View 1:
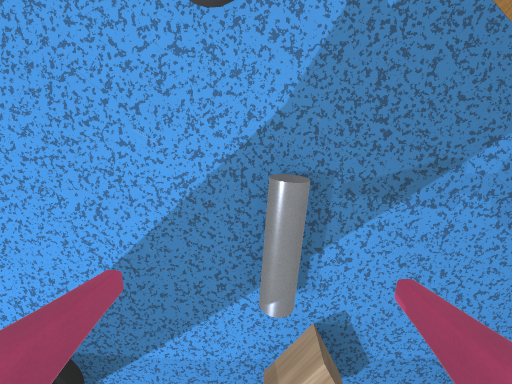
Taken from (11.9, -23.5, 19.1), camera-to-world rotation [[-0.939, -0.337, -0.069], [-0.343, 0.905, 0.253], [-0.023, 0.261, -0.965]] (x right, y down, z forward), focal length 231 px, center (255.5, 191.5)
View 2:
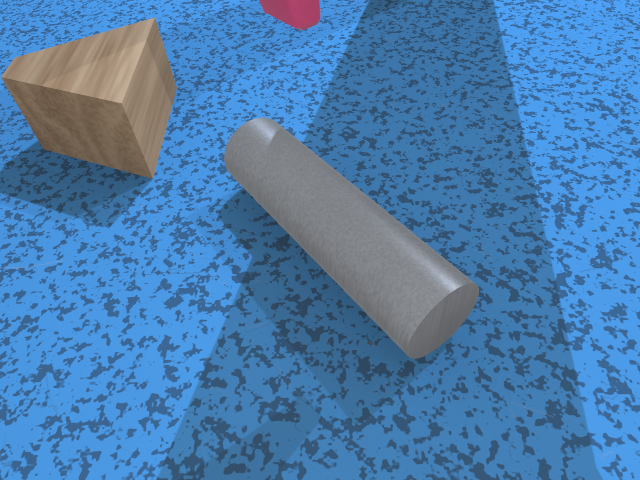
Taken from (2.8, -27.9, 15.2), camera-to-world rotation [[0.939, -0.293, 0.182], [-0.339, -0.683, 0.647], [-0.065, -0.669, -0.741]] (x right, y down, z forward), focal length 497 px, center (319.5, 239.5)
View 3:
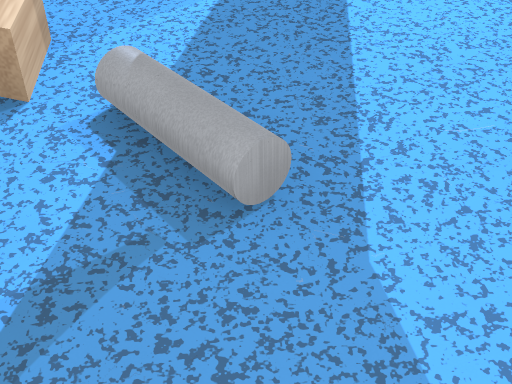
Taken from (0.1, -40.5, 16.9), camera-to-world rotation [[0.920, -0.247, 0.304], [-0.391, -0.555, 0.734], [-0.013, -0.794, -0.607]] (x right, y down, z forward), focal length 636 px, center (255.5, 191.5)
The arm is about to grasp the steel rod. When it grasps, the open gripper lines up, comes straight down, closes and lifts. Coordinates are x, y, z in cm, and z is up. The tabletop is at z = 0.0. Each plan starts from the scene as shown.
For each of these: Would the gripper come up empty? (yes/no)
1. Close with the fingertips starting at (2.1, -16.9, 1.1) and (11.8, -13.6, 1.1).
no
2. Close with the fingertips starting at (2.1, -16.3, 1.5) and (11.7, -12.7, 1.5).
no
